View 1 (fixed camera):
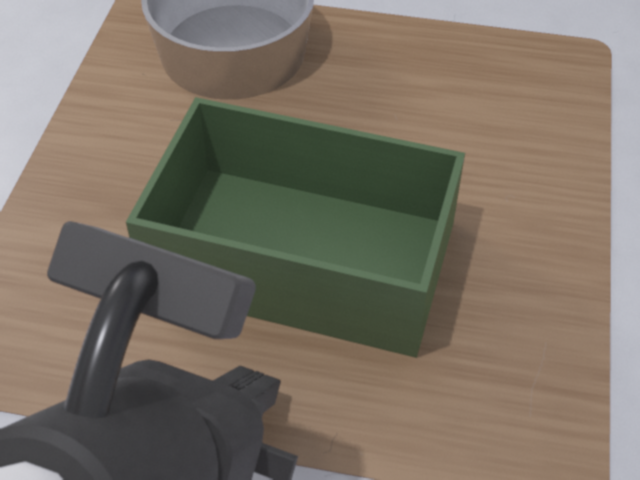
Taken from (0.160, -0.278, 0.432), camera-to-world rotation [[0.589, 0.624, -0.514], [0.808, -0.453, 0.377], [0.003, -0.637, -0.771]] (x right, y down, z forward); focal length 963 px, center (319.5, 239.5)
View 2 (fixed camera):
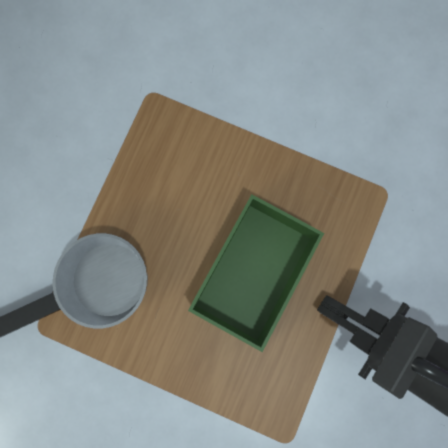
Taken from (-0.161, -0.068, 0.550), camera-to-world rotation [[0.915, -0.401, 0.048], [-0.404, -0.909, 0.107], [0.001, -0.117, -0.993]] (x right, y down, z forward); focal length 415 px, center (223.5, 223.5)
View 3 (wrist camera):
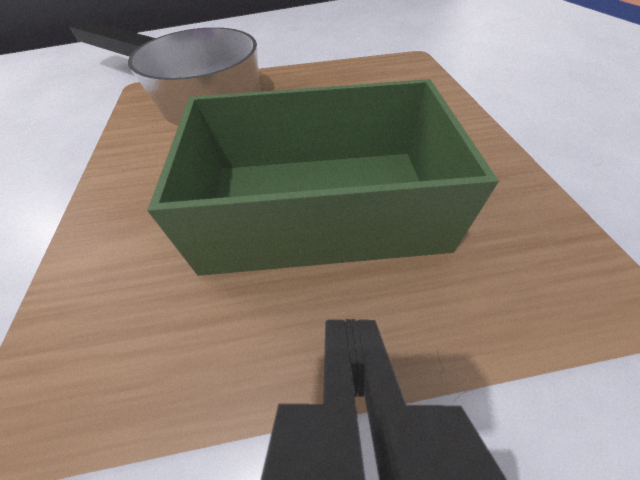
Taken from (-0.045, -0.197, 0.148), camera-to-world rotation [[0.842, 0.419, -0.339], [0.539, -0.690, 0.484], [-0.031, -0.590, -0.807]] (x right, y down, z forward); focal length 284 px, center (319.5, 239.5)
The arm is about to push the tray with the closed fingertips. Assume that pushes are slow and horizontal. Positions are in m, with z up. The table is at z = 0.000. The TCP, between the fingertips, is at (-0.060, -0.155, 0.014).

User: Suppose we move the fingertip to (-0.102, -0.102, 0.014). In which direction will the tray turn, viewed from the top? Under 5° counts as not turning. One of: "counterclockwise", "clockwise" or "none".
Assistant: none
